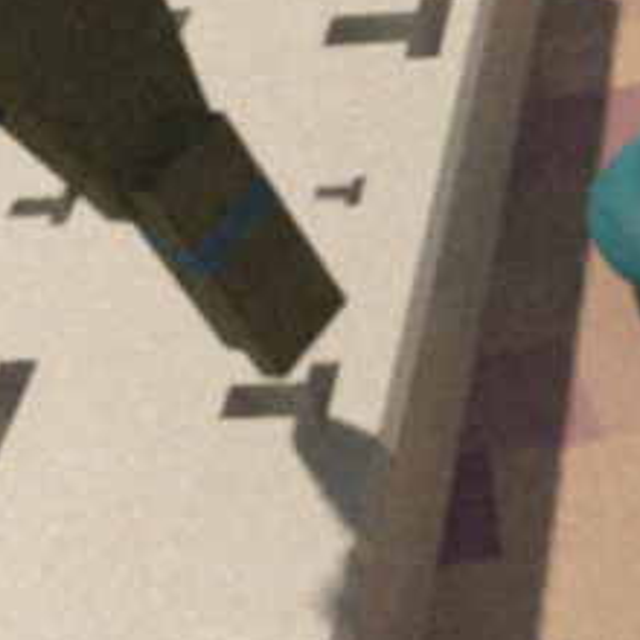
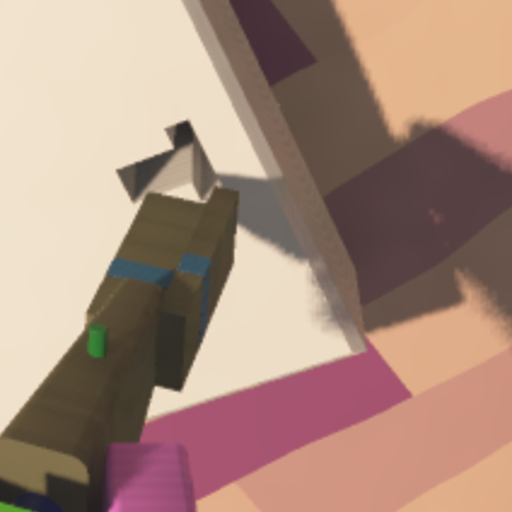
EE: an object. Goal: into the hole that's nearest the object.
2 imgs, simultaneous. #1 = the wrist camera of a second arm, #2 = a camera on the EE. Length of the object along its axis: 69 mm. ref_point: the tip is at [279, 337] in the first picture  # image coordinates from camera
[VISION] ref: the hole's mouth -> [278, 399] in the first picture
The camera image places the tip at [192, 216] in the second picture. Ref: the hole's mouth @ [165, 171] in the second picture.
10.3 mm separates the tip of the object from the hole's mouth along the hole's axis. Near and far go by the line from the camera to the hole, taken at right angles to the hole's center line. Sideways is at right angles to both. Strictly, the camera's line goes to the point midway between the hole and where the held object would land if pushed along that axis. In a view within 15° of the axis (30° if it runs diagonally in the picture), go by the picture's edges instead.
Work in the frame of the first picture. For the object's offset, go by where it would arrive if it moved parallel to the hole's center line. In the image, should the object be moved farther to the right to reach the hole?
No

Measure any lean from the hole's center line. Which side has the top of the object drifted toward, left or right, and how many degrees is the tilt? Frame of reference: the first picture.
Left, 15°

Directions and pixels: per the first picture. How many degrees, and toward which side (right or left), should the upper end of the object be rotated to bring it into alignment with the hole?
15° to the right

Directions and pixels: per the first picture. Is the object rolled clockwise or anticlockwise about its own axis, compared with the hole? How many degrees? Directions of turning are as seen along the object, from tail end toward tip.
28° clockwise

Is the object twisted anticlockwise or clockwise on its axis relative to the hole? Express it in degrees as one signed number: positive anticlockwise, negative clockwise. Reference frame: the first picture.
-28

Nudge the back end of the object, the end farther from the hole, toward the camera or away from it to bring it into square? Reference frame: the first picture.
Toward the camera

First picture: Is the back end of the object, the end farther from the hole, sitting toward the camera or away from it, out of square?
Away from it

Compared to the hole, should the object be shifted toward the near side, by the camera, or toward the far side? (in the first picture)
Toward the far side, 3.1 mm.

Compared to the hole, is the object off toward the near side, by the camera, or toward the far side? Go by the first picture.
Toward the near side, 3.1 mm.
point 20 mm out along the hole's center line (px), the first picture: [227, 251]
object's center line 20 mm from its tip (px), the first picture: [172, 185]
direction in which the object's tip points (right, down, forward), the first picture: [0.36, 0.65, 0.67]
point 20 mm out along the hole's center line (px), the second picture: [159, 253]
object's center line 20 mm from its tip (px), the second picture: [145, 318]
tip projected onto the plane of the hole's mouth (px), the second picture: [193, 175]
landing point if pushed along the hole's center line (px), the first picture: [303, 411]
